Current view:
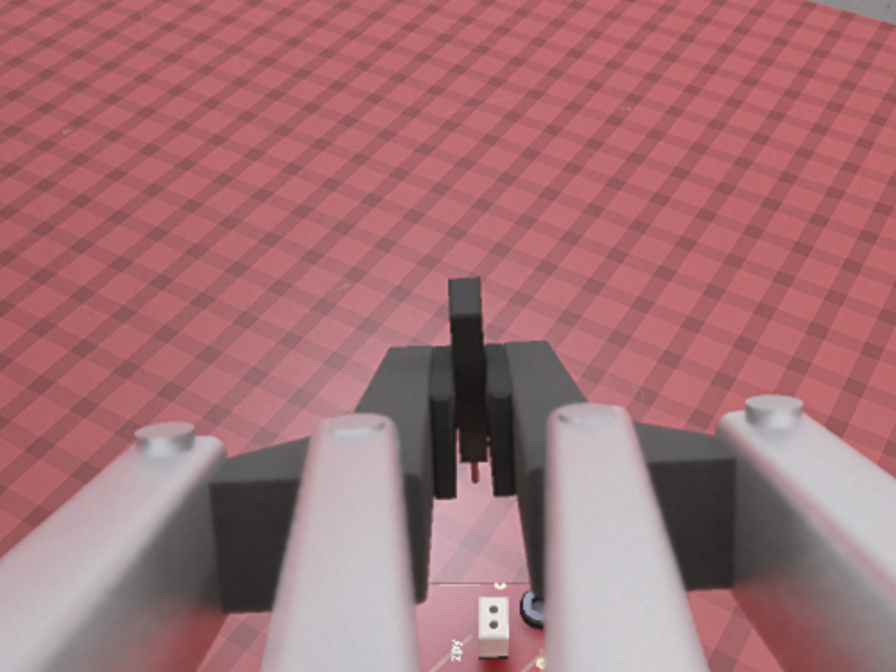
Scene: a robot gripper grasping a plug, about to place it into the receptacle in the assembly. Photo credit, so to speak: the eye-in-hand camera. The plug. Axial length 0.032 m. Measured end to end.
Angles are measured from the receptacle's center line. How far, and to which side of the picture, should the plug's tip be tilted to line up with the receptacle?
1.6° to the left
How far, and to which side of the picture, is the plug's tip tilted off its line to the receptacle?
1.6° to the right
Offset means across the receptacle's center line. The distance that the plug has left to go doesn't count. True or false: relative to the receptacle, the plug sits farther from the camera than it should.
True
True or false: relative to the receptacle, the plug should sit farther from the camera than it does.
False
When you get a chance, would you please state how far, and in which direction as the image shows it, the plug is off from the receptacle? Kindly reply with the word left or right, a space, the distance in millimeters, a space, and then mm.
left 2.5 mm
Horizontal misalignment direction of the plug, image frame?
left
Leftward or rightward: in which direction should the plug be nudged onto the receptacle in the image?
Rightward
